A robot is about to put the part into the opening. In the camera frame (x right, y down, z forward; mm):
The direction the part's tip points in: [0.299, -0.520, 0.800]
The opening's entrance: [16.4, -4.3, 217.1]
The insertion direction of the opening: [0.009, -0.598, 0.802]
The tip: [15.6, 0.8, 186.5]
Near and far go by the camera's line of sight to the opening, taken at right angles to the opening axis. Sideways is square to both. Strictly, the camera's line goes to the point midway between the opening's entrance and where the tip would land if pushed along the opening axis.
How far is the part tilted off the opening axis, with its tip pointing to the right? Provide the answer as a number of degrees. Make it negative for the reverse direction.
16
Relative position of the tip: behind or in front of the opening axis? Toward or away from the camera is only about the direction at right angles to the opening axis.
in front
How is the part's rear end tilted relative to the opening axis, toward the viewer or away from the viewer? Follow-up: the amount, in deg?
6° toward
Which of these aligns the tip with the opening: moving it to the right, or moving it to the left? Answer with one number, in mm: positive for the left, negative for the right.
1
